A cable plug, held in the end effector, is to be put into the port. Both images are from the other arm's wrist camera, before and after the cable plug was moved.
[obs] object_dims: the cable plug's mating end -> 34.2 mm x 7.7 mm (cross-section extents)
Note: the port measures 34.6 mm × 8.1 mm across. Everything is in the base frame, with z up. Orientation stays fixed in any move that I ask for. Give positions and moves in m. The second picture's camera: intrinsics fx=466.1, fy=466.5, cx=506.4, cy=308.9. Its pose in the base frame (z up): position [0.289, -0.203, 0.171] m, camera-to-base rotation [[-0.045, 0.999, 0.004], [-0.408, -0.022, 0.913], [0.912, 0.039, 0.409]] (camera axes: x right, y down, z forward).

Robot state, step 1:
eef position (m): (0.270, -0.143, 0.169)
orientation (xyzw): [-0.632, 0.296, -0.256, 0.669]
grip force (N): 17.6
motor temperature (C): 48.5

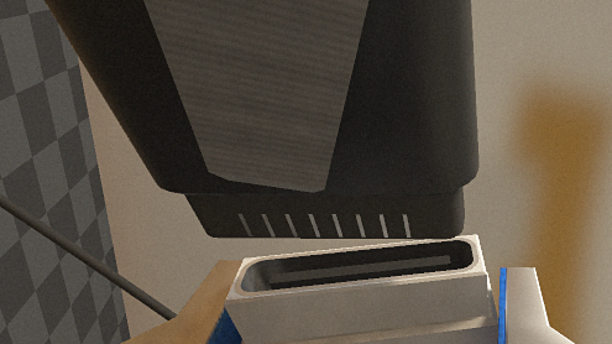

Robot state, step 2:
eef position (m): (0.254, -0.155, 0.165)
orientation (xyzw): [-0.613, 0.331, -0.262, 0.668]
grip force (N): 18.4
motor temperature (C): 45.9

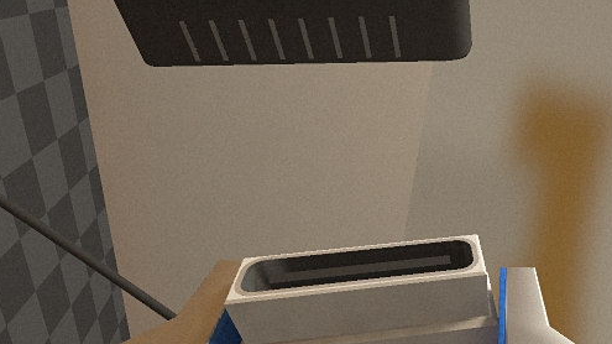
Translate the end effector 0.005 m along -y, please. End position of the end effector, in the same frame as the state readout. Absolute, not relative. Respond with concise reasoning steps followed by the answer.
Now at (0.254, -0.155, 0.165)
Move by (0.000, -0.005, 0.000)
x: 0.254 + 0.000 = 0.254
y: -0.155 - 0.005 = -0.160
z: 0.165 + 0.000 = 0.165
Answer: (0.254, -0.160, 0.165)

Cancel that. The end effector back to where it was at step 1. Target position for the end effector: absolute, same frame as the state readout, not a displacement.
(0.270, -0.143, 0.169)
